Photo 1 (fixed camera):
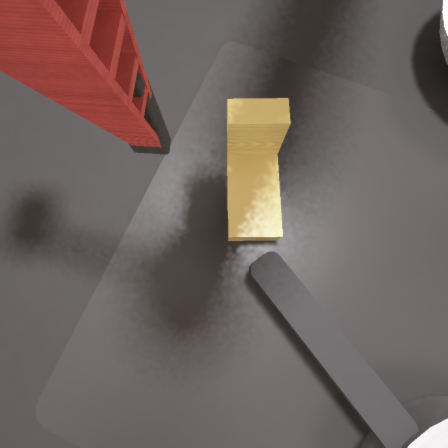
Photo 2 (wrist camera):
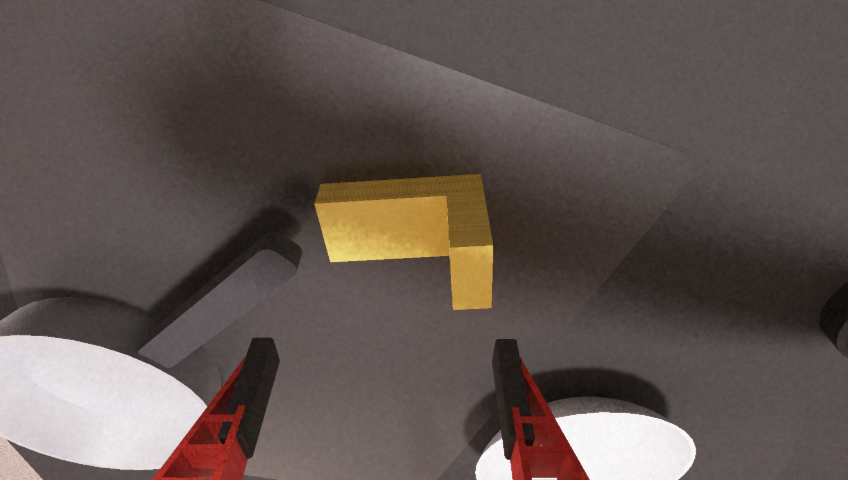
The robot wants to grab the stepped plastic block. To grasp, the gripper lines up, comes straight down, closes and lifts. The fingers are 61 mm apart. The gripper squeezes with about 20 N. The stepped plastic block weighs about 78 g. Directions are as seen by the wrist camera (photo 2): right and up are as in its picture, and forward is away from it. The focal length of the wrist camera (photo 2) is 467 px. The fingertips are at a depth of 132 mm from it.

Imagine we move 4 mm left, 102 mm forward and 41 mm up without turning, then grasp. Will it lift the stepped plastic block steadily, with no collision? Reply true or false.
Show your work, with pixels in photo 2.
Open fingertips: (334, 220) and (455, 221)
Their height above the table: 20 mm
Way in: a finger hits the stepped plastic block at (461, 279).
Answer: false

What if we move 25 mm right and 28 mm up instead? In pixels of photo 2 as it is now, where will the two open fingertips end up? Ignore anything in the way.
(367, 250) and (583, 252)

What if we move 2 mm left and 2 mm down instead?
(269, 356) and (485, 358)

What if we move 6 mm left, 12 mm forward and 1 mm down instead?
(269, 342) and (468, 343)

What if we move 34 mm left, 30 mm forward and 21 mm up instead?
(207, 267) and (383, 268)
